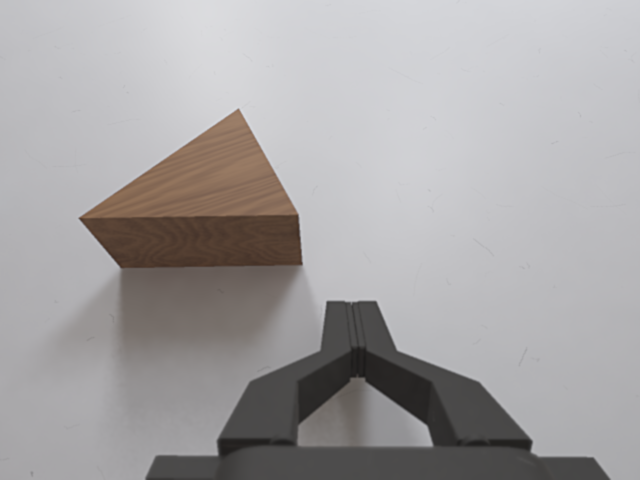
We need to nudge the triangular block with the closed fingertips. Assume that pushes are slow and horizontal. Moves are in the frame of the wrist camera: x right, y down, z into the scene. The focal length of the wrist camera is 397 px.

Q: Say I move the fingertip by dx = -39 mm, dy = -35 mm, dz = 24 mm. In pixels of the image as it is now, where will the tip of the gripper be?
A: [251, 217]

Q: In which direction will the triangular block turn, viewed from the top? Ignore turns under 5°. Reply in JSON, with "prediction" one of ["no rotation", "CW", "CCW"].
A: {"prediction": "CCW"}
